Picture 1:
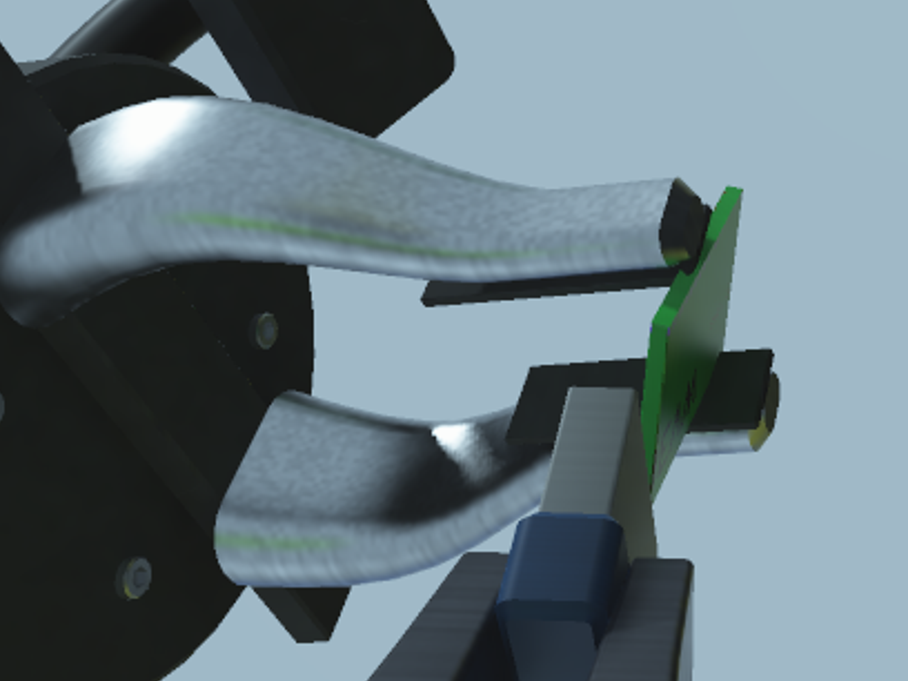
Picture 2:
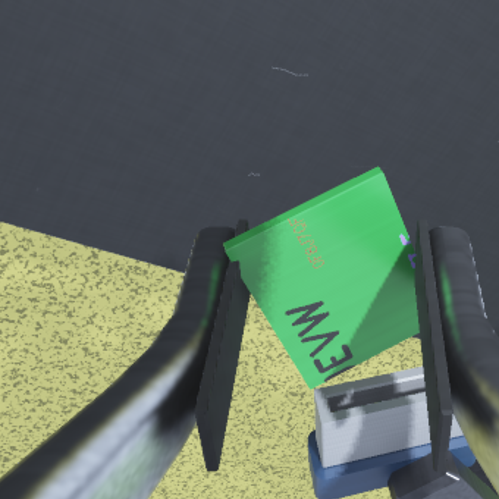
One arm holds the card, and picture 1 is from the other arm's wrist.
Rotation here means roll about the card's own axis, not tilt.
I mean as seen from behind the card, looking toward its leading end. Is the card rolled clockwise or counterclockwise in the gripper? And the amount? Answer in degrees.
19° counterclockwise

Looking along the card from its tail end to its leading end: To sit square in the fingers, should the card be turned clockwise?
Yes

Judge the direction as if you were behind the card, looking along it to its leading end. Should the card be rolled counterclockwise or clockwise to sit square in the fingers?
Clockwise

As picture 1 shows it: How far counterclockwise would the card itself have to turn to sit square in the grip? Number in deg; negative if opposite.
+19
